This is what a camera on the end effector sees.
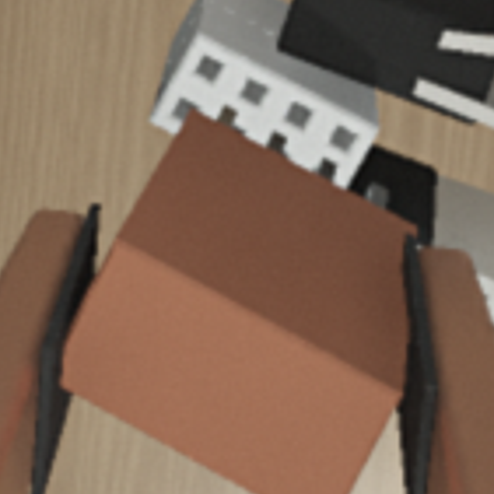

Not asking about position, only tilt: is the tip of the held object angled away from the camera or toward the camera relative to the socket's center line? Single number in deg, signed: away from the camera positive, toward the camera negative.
+3
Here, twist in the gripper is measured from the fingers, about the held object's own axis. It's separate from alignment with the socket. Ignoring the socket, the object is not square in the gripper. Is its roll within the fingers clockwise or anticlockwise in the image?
Clockwise
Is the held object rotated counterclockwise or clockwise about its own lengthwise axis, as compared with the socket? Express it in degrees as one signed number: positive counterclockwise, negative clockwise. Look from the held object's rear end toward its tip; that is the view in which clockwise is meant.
+2
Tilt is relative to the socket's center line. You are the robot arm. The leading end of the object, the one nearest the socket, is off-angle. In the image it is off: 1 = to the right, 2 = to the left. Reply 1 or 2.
1
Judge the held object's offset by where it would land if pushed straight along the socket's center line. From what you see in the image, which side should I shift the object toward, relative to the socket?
The left
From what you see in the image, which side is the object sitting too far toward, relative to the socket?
The right
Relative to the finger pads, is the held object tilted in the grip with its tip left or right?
Right
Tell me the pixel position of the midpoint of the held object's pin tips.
(290, 177)
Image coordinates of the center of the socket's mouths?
(263, 125)
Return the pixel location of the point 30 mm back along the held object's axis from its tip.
(236, 339)
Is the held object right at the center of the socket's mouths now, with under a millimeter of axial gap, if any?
No
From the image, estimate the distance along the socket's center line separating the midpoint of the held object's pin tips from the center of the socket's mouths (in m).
0.012 m
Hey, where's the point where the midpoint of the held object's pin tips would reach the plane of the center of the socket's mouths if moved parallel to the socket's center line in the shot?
(292, 124)
